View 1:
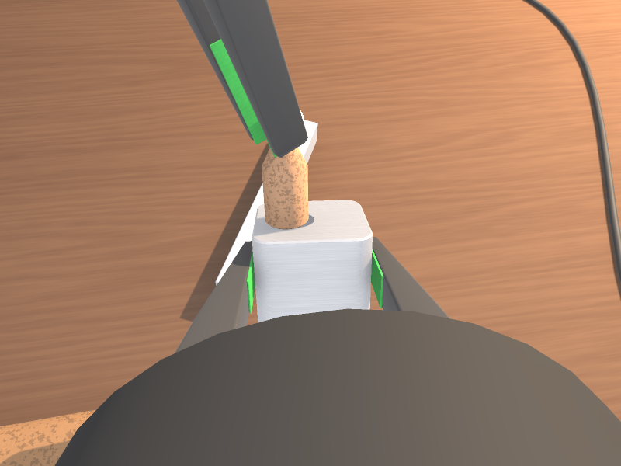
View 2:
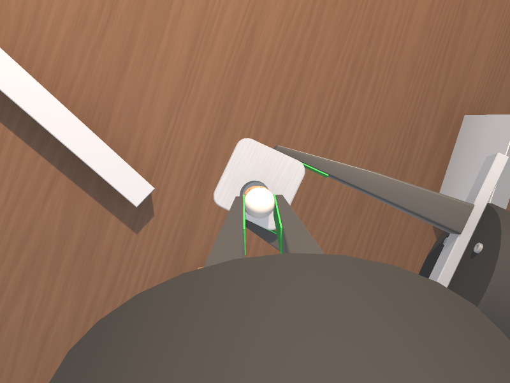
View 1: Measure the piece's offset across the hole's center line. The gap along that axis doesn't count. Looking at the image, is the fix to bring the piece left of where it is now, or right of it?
The fix is to bring it right.
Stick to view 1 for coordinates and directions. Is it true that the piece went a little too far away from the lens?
No
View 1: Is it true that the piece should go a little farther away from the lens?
Yes
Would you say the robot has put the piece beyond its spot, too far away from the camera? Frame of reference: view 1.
No
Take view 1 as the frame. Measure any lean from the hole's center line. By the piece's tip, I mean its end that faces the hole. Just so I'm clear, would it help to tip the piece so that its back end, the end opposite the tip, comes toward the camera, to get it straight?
No
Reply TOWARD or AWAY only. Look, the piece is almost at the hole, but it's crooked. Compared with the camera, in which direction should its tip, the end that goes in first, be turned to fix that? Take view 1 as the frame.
TOWARD
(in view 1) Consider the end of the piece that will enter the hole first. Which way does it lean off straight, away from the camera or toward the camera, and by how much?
Away from the camera, 8°
